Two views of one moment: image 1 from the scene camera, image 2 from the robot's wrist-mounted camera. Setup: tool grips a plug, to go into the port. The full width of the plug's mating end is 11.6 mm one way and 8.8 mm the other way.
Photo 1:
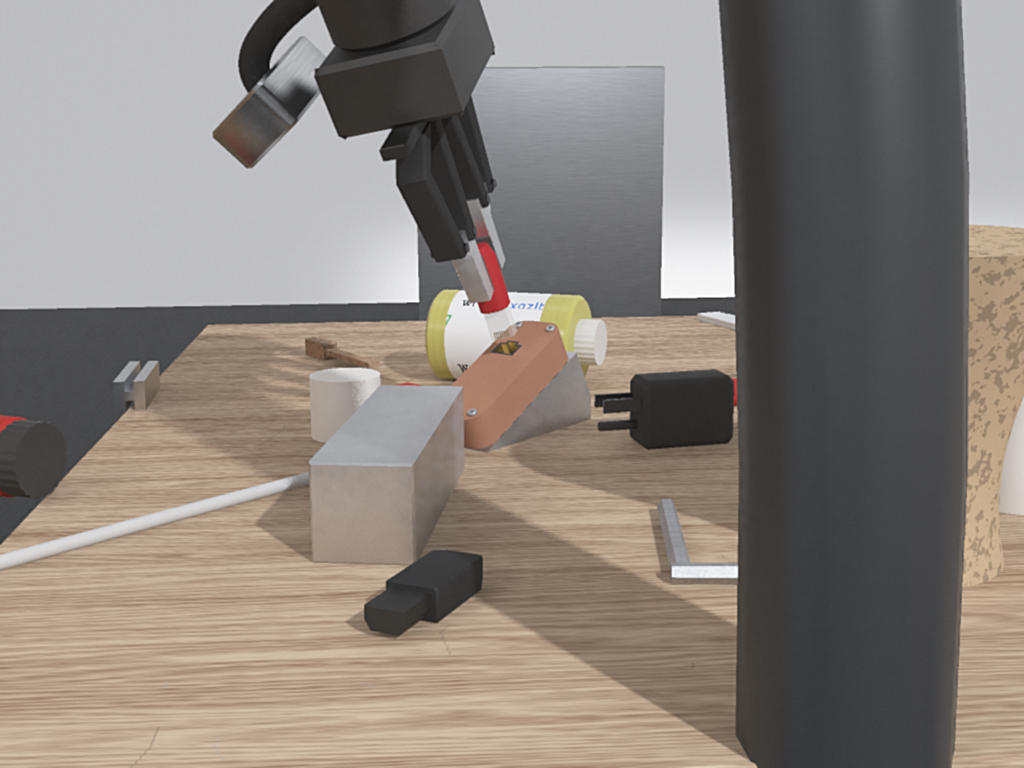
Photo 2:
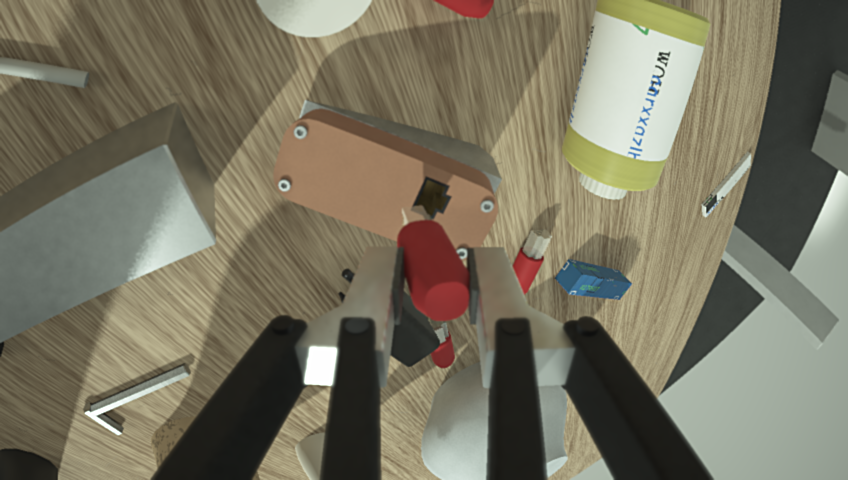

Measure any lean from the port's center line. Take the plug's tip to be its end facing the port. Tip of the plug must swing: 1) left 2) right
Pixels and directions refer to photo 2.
2
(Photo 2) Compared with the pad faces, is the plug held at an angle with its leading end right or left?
Left
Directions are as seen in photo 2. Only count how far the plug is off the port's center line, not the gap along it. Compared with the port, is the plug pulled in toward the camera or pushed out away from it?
Pushed out
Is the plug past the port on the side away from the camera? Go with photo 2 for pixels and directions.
Yes
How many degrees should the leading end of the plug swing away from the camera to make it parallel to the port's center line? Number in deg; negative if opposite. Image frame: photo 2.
-4
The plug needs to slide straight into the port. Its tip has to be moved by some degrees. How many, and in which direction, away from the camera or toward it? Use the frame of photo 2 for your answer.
4 degrees, toward the camera.
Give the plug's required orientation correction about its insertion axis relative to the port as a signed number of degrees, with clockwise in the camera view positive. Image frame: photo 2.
24°
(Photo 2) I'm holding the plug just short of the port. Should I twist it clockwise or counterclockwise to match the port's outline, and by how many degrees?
Clockwise, 24 degrees.
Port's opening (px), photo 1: (506, 348)
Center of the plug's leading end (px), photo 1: (504, 336)
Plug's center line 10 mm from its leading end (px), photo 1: (498, 317)
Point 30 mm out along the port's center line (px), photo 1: (487, 299)
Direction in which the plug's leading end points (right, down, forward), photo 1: [0.29, 0.89, 0.34]
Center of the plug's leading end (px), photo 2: (412, 222)
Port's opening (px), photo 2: (429, 198)
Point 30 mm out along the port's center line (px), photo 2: (428, 240)
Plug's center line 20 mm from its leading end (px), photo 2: (424, 250)
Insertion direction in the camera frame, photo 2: [0.02, -0.48, 0.88]
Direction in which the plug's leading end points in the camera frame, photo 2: [-0.19, -0.43, 0.88]
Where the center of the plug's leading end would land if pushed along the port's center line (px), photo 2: (414, 208)
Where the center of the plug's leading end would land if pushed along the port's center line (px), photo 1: (511, 354)
